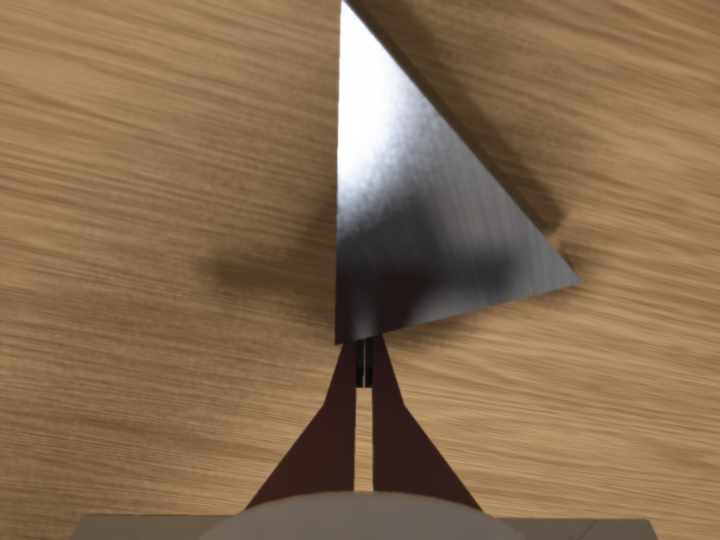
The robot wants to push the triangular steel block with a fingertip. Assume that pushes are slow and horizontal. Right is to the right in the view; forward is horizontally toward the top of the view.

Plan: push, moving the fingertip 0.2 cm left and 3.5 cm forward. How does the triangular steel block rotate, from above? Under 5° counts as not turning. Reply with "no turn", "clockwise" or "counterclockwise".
clockwise
